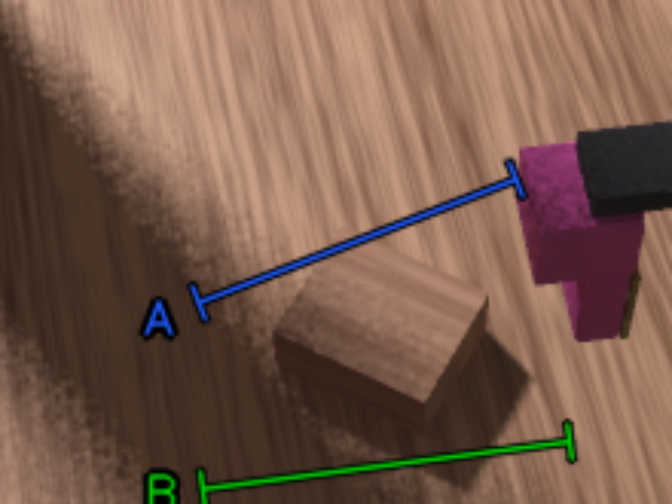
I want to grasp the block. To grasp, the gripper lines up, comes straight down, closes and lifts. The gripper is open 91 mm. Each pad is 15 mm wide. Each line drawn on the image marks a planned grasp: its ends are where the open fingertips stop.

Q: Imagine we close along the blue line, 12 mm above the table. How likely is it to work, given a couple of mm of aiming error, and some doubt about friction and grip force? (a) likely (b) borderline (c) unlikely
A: c
